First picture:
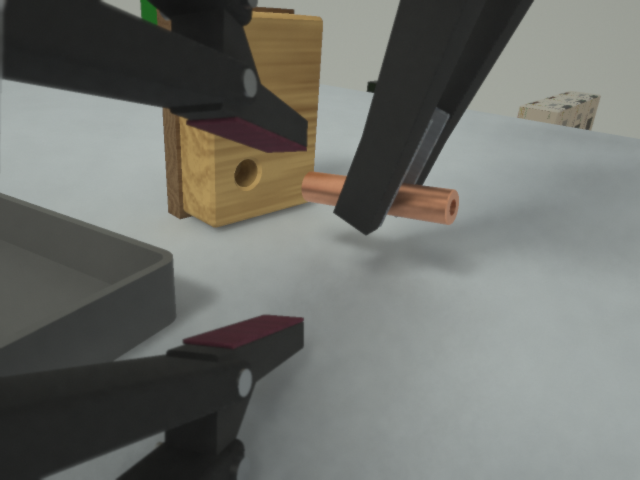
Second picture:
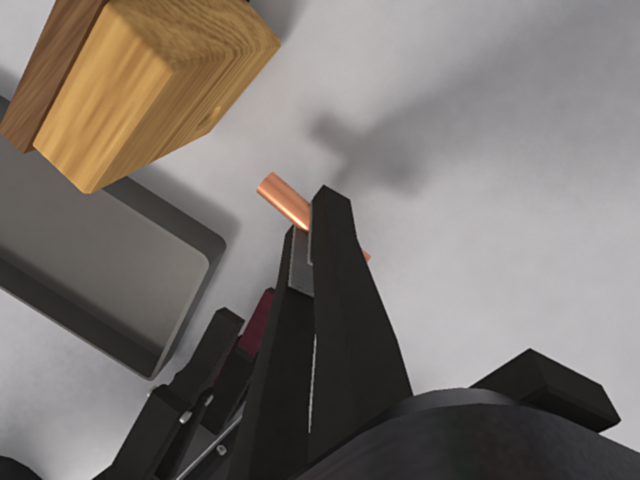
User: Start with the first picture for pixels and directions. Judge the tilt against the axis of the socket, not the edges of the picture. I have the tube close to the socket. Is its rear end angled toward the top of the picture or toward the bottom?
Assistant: Top

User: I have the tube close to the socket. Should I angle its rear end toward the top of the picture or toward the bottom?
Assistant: Bottom

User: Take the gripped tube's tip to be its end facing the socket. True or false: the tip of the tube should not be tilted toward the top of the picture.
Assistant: False

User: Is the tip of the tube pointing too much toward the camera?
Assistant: Yes

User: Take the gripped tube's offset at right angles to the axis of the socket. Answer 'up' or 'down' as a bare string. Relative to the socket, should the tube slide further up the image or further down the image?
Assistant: down

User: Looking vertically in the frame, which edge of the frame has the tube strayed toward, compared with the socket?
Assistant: The top edge

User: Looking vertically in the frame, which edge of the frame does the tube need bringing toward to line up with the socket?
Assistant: The bottom edge
